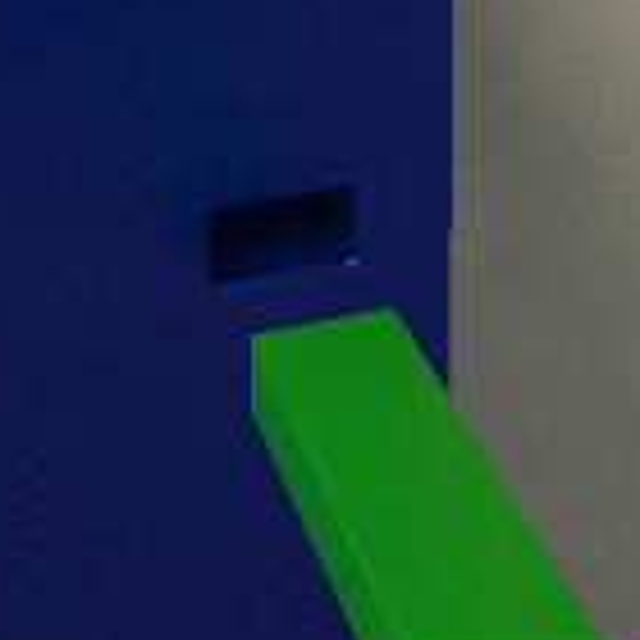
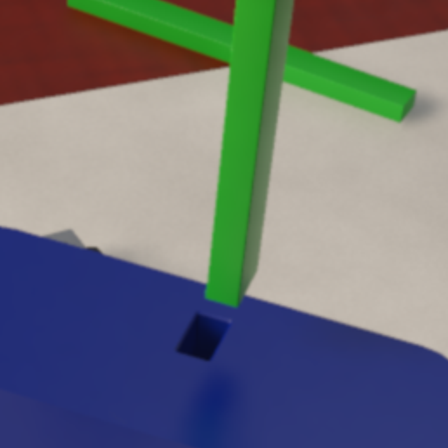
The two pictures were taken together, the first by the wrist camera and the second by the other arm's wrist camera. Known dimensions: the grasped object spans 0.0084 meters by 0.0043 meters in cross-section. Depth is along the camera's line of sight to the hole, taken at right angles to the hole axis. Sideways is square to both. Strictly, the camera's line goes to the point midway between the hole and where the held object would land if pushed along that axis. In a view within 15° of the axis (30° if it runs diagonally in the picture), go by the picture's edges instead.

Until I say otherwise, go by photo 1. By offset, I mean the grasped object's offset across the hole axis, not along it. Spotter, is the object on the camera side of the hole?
No
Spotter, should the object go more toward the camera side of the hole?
Yes
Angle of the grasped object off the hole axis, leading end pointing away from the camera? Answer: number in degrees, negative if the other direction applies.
0
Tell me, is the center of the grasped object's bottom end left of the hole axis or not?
yes
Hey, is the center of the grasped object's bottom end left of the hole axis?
yes
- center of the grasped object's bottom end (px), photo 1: (323, 359)
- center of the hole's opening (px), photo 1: (285, 237)
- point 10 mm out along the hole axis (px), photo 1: (326, 311)
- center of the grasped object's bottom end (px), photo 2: (231, 283)
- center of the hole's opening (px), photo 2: (203, 335)
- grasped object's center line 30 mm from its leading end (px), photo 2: (257, 69)
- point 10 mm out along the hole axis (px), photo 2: (210, 274)
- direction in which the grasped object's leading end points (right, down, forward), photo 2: [-0.11, 0.67, 0.74]
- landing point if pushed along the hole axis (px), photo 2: (224, 342)
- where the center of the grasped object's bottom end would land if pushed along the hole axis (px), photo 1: (284, 286)
